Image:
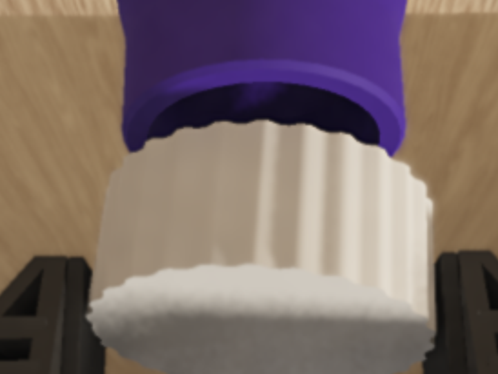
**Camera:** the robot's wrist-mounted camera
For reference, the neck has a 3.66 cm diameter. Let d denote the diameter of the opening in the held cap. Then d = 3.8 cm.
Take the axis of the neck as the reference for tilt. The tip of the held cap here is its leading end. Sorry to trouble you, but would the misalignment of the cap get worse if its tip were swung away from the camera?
Yes
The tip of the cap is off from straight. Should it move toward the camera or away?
toward
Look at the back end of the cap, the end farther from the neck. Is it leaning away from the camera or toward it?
Toward it
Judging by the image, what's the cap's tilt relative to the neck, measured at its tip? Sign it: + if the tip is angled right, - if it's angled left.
4°
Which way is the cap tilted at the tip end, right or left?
Right
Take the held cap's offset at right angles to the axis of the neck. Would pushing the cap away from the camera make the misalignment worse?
Yes
